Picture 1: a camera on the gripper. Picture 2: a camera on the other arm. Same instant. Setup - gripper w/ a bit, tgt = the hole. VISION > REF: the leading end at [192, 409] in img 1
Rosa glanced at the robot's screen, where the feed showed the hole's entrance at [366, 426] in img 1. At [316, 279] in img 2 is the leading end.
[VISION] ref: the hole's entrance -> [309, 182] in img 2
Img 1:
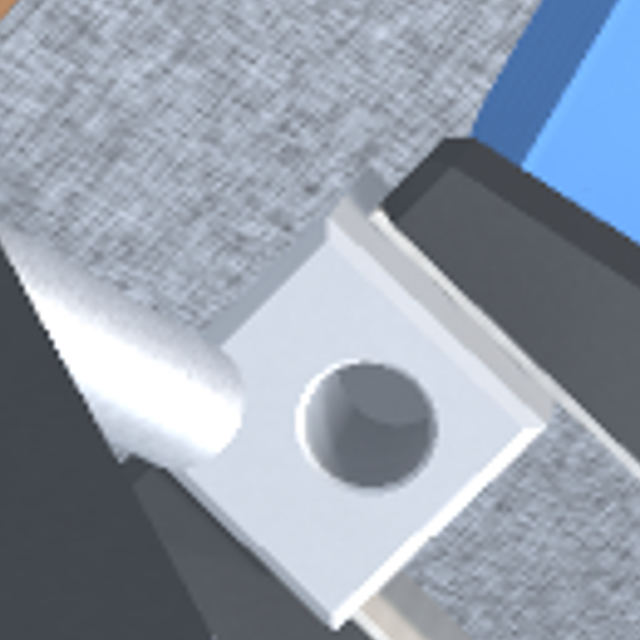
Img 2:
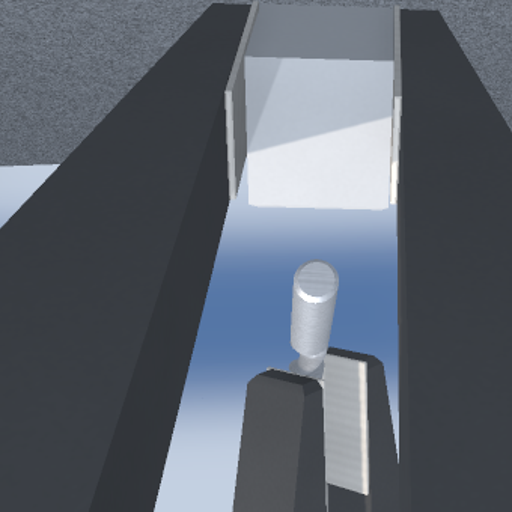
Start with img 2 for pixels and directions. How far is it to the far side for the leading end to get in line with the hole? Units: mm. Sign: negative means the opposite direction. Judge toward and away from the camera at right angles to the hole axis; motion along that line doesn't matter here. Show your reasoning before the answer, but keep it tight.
Img 2: leading end at [316, 279], hole at [309, 182]
Img 1: leading end at [192, 409], hole at [366, 426]
Let g be the gap along the axis, d the offset away from img 2's camera, and s the offset to the right in img 2
s ≈ 1.2 mm
In img 2 it looks 16.9 mm out along the axis: 0.86 g - 0.52 d = 16.9
In img 1 it looks -9.7 mm across the axis (right is positive): -0.93 d - 0.36 s = -9.7
Solving: g = 25.7 mm, d = 10.0 mm
Answer: -10.0
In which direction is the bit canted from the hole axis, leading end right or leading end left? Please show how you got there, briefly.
Leading end at [316, 279]
50 mm back along its center line: [307, 356]
If it were straight, that would be at [315, 489]
The difference has a component of 8.3 px left
At about 4.89 px/mm, that's 8.3 / 4.89 = 1.7 mm
Its rear end leans asin(1.7 / 50) = 2° that way, so its leading end points right
Answer: right
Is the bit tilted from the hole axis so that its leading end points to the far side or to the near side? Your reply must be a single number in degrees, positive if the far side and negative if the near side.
-35
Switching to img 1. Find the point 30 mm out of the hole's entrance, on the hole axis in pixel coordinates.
[309, 537]
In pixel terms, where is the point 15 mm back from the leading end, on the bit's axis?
[62, 337]
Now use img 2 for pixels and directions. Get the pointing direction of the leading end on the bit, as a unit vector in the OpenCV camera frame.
[0.11, -0.50, -0.86]
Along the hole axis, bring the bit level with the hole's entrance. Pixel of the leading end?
[317, 150]
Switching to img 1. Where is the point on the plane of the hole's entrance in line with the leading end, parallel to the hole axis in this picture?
[253, 328]
